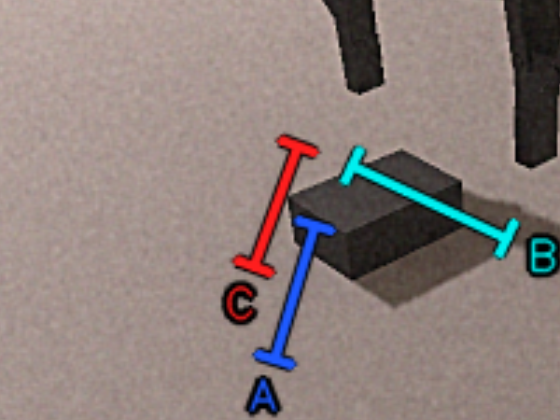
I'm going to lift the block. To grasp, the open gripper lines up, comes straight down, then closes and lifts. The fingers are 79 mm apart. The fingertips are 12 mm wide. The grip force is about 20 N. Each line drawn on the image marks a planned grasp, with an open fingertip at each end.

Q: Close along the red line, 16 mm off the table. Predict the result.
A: It slips out as the fingers close.
